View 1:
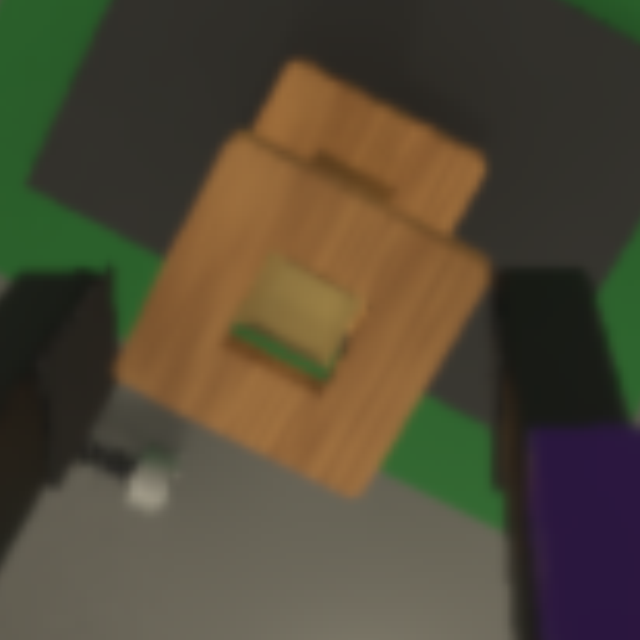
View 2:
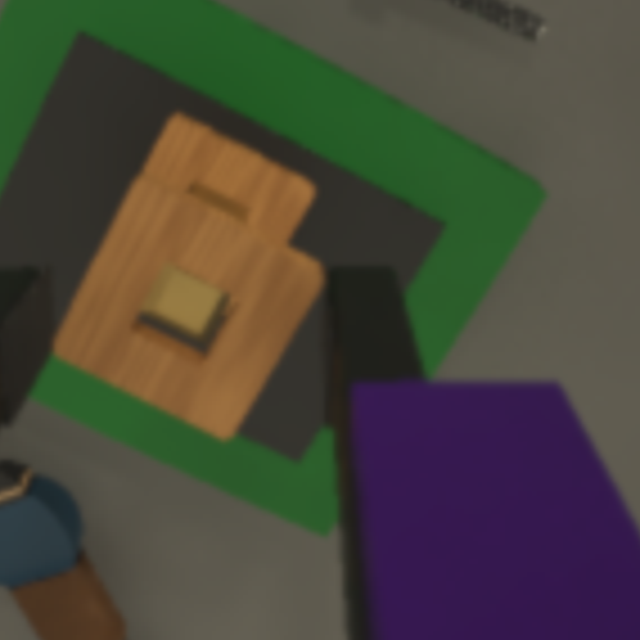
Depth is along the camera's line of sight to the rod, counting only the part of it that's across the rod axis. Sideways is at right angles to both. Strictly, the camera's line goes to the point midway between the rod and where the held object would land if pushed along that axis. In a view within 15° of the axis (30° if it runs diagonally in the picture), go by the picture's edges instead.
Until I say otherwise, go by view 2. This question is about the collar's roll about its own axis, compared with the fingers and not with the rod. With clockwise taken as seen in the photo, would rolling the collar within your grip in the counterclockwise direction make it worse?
No
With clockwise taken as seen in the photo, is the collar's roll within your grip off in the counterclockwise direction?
No
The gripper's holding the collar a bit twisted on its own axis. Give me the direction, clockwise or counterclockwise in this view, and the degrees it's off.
Clockwise, 29°
